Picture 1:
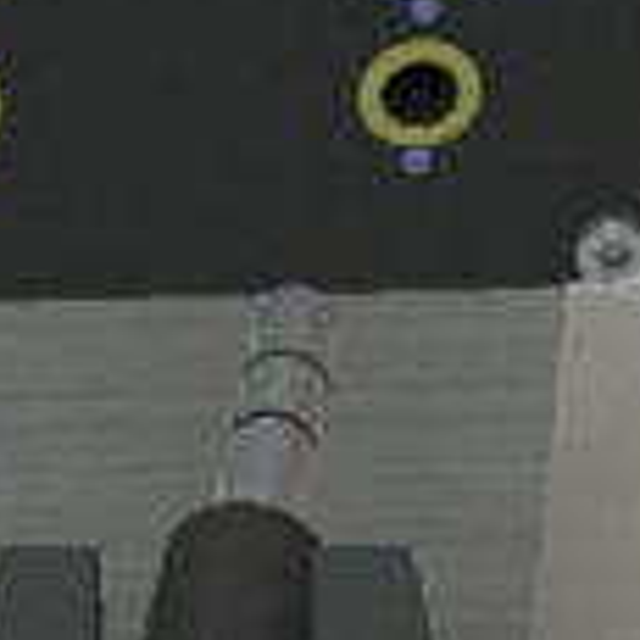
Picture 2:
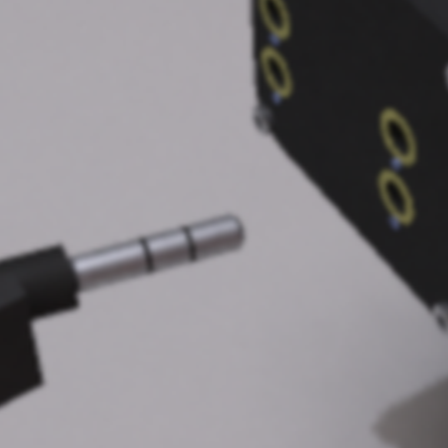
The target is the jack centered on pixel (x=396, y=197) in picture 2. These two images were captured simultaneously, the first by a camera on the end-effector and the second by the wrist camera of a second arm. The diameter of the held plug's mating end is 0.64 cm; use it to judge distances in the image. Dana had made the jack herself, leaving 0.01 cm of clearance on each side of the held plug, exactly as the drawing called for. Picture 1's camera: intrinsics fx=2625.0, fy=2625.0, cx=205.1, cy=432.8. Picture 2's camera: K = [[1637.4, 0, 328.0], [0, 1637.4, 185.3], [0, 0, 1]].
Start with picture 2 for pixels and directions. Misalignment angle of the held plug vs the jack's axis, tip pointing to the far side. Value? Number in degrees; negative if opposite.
-5
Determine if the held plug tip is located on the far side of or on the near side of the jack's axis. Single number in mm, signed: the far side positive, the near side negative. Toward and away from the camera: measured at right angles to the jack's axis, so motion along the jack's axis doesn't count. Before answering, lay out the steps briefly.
Picture 2: tip at [240, 230], jack at [396, 197]
Picture 1: tip at [299, 315], jack at [419, 94]
Let g be the gap along the axis, d the offset away from picture 2's camera, and s the offset downward in picture 2
s ≈ -6.2 mm
In picture 2 it looks 26.3 mm out along the axis: 0.91 g + 0.41 d + 0.01 s = 26.3
In picture 1 it looks -11.9 mm across the axis (right is positive): -0.79 d + 0.62 s = -11.9
Solving: g = 24.4 mm, d = 10.2 mm
Answer: +10.2
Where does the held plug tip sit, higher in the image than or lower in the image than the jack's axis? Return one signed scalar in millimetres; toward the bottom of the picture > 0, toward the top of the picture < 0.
-6.2
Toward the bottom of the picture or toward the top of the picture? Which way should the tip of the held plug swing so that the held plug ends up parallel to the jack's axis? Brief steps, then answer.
Tip at [240, 230]
30 mm back along its center line: [69, 276]
If it were straight, that would be at [82, 303]
The difference has a component of 30.8 px toward the top of the picture
At about 6.1 px/mm, that's 30.8 / 6.1 = 5.0 mm
Its rear end leans asin(5.0 / 30) = 10° that way, so its tip points toward the bottom of the picture
Answer: up
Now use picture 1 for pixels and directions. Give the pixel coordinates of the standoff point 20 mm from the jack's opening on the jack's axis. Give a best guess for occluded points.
[448, 234]
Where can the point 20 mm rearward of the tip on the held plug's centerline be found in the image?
[266, 477]
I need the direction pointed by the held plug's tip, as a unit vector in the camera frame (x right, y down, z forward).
[0.14, -0.58, 0.80]
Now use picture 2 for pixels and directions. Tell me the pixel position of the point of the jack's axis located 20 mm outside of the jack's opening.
[296, 244]
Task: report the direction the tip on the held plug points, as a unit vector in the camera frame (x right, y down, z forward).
[0.92, -0.24, 0.30]
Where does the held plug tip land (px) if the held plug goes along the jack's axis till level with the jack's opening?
[359, 174]
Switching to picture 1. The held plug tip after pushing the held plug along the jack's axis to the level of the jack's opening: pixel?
[278, 139]
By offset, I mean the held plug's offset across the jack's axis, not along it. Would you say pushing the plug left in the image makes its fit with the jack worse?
Yes
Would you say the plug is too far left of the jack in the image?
Yes
